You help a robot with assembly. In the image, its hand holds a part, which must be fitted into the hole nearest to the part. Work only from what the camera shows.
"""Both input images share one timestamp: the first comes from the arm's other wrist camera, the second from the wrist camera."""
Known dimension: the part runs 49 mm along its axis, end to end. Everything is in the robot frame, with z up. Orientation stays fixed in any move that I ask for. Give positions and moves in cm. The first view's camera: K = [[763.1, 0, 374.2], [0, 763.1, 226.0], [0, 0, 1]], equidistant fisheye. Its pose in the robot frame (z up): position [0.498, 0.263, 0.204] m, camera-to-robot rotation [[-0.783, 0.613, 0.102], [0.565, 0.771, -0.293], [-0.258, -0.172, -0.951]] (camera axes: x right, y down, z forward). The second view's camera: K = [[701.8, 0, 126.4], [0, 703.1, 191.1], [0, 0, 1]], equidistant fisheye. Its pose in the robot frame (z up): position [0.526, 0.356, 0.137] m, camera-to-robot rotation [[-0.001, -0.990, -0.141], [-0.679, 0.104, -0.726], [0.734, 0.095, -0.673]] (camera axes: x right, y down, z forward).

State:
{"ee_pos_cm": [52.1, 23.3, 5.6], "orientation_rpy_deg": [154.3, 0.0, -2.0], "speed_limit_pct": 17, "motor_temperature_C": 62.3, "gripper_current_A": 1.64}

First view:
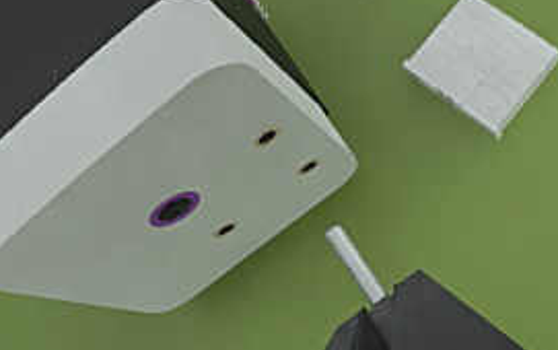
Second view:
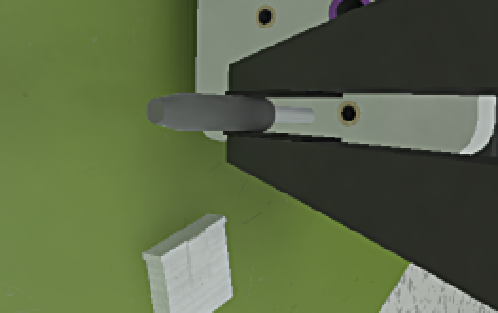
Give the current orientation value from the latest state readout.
[154.3, 0.0, -2.0]

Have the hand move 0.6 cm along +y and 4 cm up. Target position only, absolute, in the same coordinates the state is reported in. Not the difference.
[52.1, 23.9, 9.6]

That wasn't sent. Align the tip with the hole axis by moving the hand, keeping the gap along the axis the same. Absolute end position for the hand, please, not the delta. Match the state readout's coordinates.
[52.2, 23.3, 5.4]
